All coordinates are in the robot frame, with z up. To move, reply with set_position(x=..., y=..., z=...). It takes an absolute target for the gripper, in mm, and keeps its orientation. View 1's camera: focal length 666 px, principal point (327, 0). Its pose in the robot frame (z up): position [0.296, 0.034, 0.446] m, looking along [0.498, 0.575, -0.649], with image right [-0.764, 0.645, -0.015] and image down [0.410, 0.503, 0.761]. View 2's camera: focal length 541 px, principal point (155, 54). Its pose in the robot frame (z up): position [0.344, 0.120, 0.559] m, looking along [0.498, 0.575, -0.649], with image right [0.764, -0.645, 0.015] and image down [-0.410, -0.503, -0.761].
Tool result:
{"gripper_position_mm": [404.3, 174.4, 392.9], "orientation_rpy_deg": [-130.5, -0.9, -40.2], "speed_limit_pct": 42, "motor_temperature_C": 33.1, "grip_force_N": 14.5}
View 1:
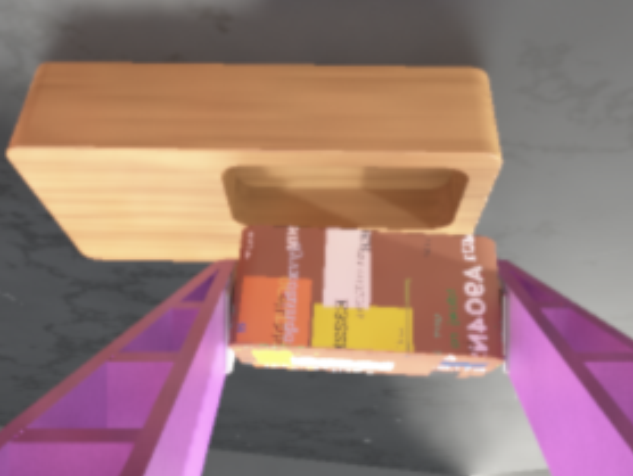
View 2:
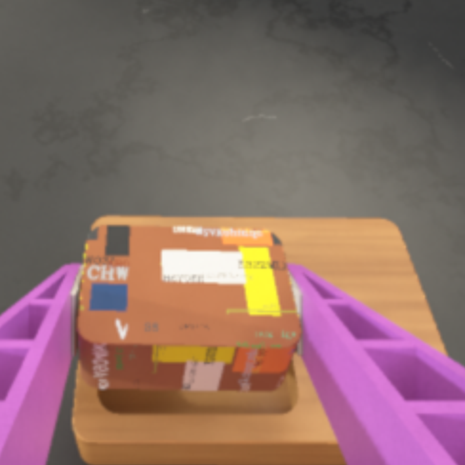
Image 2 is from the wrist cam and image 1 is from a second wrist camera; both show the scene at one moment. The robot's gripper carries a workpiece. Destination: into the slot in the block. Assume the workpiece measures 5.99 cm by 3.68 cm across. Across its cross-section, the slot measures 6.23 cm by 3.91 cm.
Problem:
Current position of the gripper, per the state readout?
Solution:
[404.3, 174.4, 392.9]
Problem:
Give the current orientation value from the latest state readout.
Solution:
[-130.5, -0.9, -40.2]
